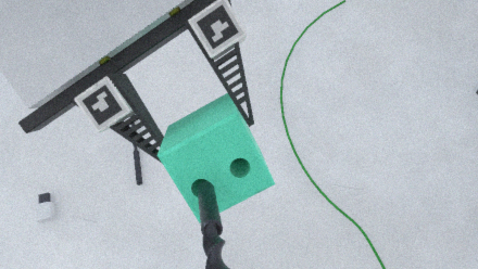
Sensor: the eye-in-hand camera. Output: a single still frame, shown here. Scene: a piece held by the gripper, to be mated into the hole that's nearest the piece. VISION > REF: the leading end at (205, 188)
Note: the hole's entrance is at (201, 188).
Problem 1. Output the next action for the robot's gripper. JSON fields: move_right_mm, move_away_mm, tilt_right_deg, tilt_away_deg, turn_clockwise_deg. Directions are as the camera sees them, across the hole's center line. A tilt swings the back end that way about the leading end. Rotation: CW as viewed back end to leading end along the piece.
{"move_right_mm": -1.7, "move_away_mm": 0.5, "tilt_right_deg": -3, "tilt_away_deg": 1, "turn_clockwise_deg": 0}

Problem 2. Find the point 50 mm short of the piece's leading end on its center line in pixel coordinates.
(214, 245)

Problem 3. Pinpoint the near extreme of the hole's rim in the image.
(201, 178)

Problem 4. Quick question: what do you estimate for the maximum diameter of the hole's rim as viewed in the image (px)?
20 px

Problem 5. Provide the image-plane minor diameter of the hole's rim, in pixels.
19 px

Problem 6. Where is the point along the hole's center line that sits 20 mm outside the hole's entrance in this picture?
(200, 207)

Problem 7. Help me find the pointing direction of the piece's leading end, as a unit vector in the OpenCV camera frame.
[-0.08, -0.34, 0.94]

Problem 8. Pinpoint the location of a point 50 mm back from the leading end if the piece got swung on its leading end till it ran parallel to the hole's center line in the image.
(205, 247)

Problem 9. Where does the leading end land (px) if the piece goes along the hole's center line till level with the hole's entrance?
(205, 187)
